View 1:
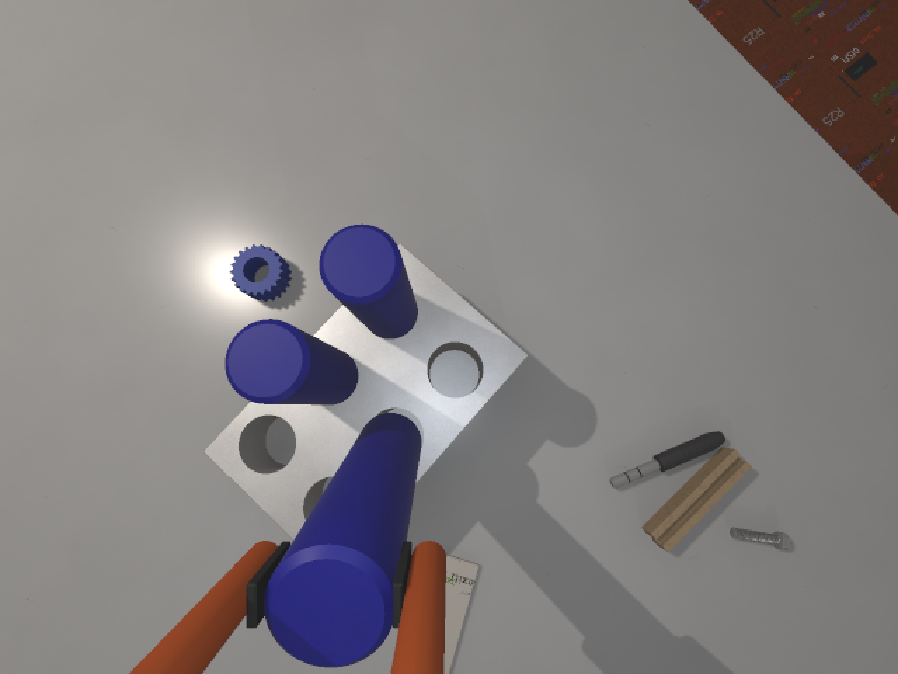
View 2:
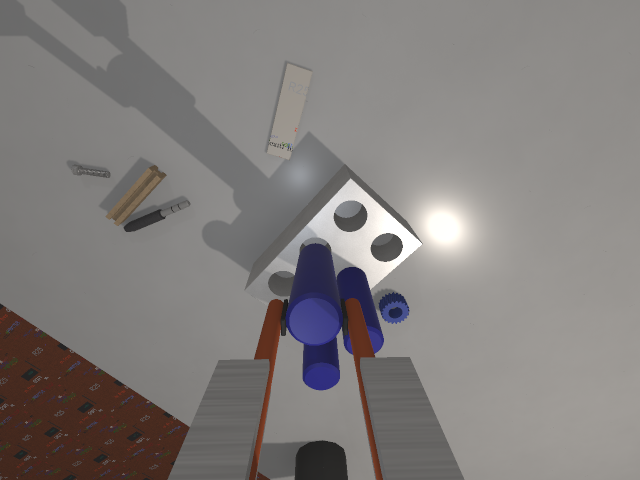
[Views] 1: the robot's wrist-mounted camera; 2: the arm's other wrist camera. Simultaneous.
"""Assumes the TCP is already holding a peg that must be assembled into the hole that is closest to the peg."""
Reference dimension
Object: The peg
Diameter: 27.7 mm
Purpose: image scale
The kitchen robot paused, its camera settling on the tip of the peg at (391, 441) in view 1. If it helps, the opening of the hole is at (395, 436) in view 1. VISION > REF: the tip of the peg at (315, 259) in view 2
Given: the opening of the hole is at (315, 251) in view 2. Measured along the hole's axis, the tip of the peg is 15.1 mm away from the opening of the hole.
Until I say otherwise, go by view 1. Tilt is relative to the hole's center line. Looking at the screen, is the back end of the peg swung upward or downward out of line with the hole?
downward
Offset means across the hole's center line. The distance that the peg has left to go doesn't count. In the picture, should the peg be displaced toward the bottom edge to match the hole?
No
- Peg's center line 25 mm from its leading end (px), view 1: (383, 461)
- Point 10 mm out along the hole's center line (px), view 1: (392, 438)
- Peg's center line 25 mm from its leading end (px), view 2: (315, 267)
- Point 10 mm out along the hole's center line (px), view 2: (315, 257)
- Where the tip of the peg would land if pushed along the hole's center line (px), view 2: (315, 250)
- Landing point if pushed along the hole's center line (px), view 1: (395, 439)
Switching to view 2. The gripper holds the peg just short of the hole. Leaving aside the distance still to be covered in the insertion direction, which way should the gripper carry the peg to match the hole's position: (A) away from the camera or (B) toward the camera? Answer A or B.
A
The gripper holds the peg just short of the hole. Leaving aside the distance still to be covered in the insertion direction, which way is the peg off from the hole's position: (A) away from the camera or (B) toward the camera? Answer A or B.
B
